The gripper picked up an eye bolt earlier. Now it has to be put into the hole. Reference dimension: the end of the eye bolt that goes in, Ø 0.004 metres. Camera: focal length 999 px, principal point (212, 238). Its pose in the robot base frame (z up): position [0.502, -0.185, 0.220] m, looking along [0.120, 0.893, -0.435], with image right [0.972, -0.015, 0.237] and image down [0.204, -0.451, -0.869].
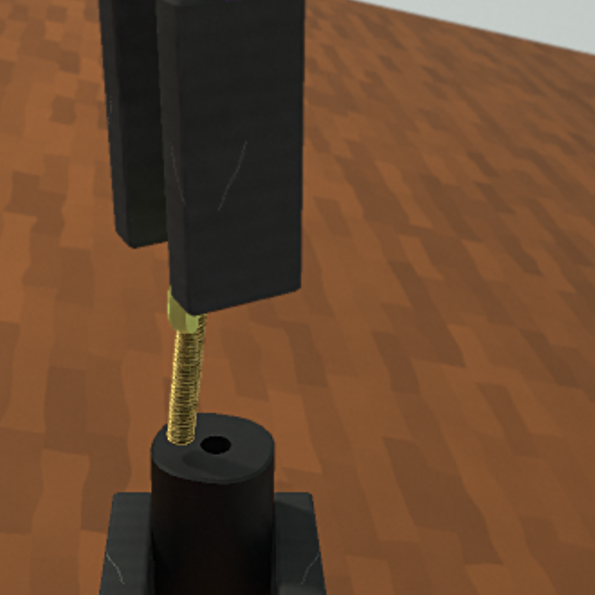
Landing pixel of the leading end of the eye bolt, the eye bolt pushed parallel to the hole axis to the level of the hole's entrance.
(180, 453)
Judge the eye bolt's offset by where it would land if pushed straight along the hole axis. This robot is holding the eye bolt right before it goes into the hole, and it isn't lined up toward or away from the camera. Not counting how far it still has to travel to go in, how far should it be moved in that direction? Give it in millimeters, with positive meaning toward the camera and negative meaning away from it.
-2.0 mm
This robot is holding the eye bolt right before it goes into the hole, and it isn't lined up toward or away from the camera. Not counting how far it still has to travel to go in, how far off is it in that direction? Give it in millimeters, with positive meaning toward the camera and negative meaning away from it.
+2.0 mm
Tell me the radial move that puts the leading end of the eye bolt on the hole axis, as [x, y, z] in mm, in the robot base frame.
[5.0, 2.0, 1.1]
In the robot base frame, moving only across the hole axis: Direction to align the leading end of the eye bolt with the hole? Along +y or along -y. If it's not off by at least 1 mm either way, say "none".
+y
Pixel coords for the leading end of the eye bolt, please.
(180, 437)
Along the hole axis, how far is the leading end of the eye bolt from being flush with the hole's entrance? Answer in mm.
2.8 mm
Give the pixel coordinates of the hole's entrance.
(215, 444)
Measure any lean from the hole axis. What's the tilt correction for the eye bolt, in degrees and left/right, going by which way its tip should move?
5° right
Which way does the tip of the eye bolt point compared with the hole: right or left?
Left
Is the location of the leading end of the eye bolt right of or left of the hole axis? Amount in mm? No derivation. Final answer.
left, 5.1 mm
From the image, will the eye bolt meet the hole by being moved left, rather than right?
No
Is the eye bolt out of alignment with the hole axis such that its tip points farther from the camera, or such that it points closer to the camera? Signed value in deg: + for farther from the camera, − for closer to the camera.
4
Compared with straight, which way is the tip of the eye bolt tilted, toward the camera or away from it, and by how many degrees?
Away from the camera, 4°
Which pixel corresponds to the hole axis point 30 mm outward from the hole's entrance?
(216, 259)
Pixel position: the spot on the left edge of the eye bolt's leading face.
(166, 436)
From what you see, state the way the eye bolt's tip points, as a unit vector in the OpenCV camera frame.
[-0.09, 0.88, 0.47]
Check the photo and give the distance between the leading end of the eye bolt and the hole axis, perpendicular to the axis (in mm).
5.5 mm
